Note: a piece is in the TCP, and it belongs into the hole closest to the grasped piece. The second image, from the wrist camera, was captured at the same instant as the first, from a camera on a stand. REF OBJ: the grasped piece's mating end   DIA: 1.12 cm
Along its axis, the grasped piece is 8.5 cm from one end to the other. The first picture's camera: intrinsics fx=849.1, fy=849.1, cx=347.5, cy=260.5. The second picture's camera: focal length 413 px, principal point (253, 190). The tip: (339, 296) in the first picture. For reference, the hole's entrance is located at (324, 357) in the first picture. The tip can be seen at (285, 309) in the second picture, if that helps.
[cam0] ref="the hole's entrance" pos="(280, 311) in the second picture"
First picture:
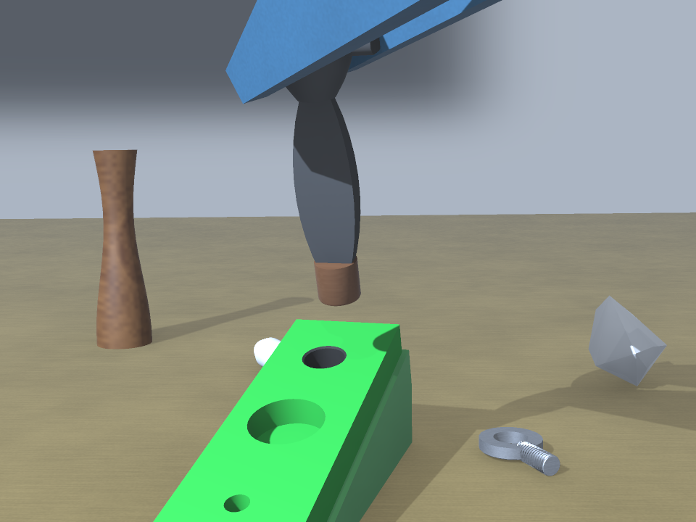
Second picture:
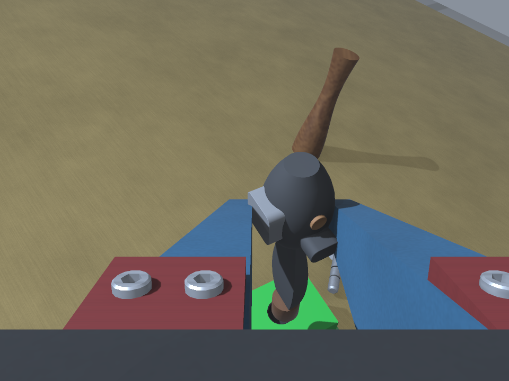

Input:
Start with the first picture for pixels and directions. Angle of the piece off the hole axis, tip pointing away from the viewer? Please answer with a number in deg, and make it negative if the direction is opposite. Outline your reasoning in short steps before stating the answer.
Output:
If it were straight, the piece would be seen about 64° from end-on
It's seen about 64° from end-on
Its rear end leans 64 - 64 = 0°
Final answer: 0
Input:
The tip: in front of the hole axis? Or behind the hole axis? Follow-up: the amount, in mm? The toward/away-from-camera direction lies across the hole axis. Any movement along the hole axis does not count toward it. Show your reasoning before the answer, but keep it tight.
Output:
The first picture: tip at (339, 296), hole at (324, 357)
The second picture: tip at (285, 309), hole at (280, 311)
Let g be the gap along the axis, d the offset away from the first picture's camera, and s the offset to the right in the first picture
s ≈ 6.1 mm
In the first picture it looks 15.0 mm out along the axis: 0.87 g + 0.49 d - 0.01 s = 15.0
In the second picture it looks 1.7 mm across the axis (right is positive): 0.56 d + 0.83 s = 1.7
Solving: g = 20.7 mm, d = -6.0 mm
Final answer: 6.0 mm in front
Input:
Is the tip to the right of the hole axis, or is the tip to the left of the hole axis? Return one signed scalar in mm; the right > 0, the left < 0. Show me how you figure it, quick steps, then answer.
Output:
Tip at (339, 296), hole at (324, 357)
Gap along the axis ≈ 20.8 mm
Pushed straight in, it lands at (347, 365)
Its miss has a component of 22.2 px to the right
Scale that way ≈ 3.65 px/mm
Offset = 22.2 / 3.65 = 6.1 mm
Final answer: +6.1
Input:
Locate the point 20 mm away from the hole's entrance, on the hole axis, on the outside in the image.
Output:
(316, 292)
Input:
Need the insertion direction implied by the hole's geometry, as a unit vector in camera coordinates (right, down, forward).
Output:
[0.10, 0.91, 0.40]
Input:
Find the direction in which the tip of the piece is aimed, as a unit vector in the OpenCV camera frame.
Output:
[0.10, 0.91, 0.40]
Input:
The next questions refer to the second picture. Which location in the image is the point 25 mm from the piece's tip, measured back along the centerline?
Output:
(288, 279)
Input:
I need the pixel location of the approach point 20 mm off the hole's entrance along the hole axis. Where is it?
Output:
(282, 291)
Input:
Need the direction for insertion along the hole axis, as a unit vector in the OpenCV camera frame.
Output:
[0.00, 0.66, 0.76]
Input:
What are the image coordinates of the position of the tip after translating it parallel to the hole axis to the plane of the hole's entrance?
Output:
(282, 329)
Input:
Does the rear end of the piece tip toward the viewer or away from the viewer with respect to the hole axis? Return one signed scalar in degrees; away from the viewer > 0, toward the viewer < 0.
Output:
0
